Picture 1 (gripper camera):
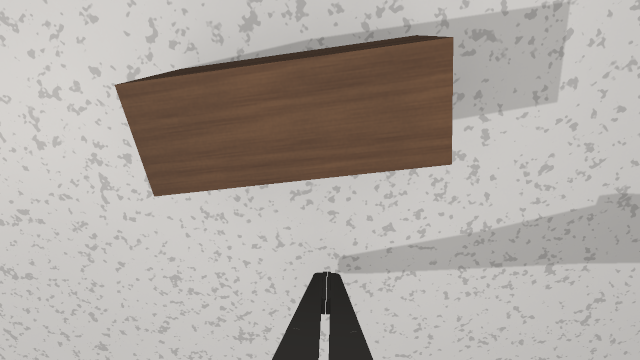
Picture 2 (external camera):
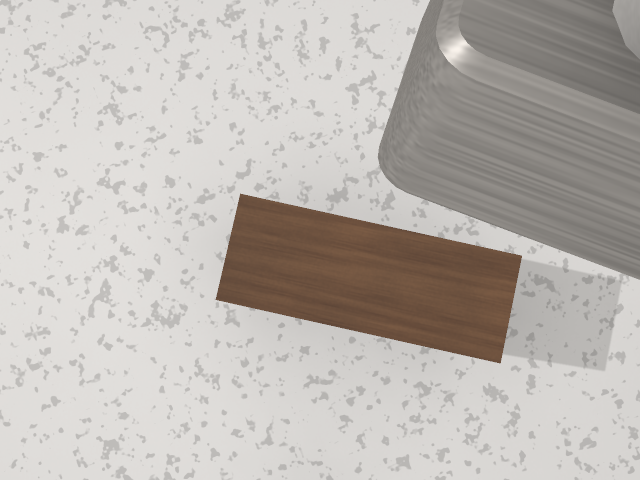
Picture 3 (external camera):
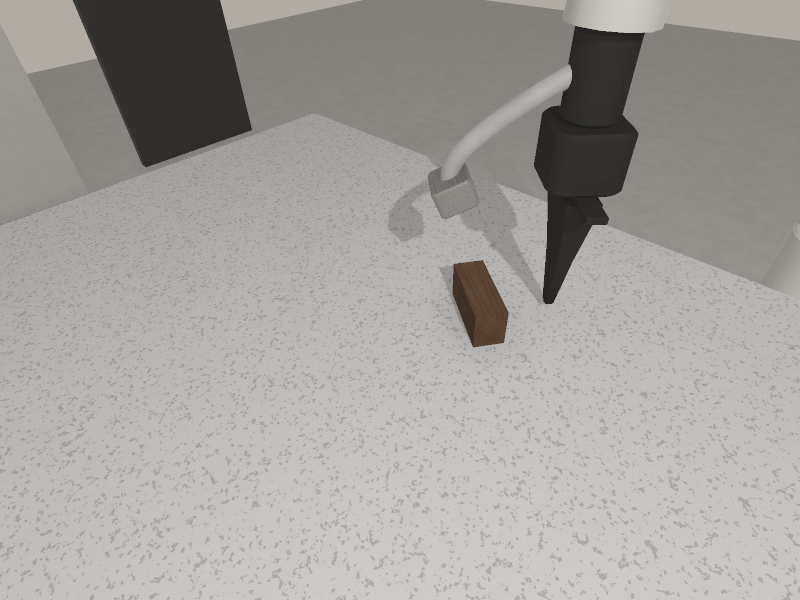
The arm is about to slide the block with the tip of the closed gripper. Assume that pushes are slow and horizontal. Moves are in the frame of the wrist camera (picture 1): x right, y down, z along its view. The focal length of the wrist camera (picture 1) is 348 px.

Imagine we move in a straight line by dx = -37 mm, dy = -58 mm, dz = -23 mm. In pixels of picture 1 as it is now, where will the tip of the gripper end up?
(214, 120)

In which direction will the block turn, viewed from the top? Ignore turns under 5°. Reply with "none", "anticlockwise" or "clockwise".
clockwise

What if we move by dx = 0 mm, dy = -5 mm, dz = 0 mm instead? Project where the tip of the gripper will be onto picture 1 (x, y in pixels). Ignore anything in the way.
(326, 266)
